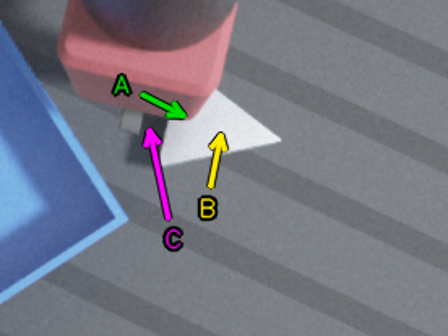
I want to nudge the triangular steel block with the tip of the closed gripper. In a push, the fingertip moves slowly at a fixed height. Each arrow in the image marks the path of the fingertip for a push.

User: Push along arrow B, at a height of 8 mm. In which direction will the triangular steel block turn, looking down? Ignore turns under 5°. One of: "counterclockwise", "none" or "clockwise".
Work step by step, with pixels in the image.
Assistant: The push goes from (210, 186) to (220, 135).
In the image, it goes mostly up.
The center of mass is at (204, 125).
The push's line passes right of the center of mass.
Pushing up, right of the center of mass, turns it counterclockwise.
Answer: counterclockwise
